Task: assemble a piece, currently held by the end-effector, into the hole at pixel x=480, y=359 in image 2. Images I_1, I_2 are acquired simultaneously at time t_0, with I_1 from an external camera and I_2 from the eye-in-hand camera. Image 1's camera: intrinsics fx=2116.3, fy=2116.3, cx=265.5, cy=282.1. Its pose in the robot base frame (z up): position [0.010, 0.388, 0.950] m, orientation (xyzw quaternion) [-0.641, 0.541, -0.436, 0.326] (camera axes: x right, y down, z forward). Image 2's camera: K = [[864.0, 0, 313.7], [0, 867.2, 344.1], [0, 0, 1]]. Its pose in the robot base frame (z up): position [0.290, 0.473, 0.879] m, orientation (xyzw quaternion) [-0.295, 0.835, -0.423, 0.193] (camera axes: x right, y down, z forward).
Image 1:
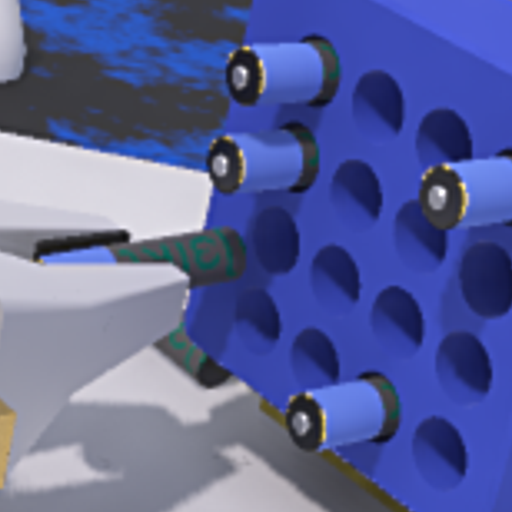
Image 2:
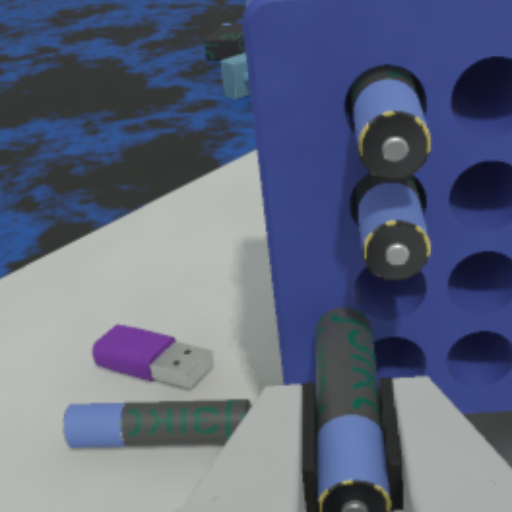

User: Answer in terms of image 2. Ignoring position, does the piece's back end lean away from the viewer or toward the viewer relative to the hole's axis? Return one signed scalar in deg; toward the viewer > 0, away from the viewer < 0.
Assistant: -1.7
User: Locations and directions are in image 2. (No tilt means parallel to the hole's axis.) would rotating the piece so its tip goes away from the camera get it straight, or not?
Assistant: yes
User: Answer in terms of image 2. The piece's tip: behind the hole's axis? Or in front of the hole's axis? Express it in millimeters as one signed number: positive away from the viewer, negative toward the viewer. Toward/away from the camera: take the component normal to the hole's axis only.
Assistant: -13.8
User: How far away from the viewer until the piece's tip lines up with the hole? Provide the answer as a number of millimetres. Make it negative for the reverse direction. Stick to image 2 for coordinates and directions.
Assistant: +13.8
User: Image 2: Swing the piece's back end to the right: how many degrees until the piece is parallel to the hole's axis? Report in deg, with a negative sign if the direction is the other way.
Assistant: +0.3
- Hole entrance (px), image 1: (314, 363)
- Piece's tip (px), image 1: (230, 253)
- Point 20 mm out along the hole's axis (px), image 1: (231, 379)
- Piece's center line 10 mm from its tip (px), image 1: (189, 260)
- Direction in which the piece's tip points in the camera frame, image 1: [0.76, -0.15, 0.63]
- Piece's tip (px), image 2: (343, 329)
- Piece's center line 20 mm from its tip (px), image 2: (347, 399)
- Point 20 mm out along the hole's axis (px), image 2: (499, 427)
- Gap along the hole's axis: 2.2 mm
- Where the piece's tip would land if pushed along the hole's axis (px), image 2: (343, 323)
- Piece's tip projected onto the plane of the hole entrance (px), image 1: (239, 252)
